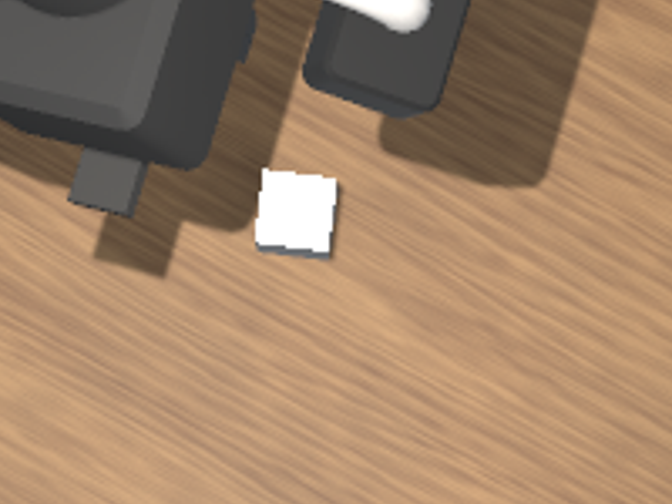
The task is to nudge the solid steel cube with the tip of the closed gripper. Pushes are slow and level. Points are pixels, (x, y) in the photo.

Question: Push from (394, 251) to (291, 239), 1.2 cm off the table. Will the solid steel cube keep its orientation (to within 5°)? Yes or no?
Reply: No
